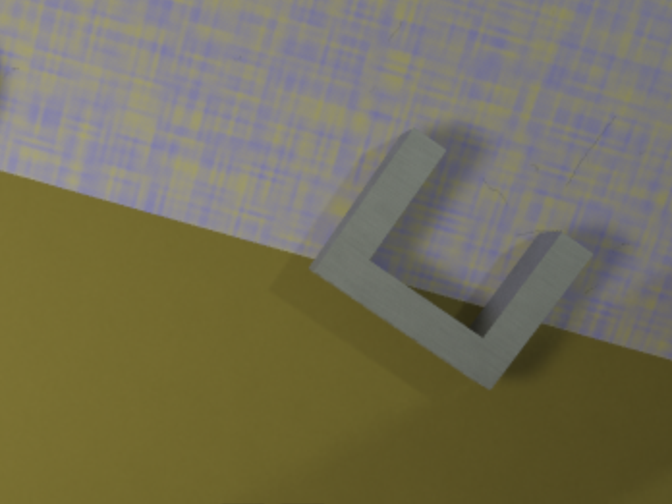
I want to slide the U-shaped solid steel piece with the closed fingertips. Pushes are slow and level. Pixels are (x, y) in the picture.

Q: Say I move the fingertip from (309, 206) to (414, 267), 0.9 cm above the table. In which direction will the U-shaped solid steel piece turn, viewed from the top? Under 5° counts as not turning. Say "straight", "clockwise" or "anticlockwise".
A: straight
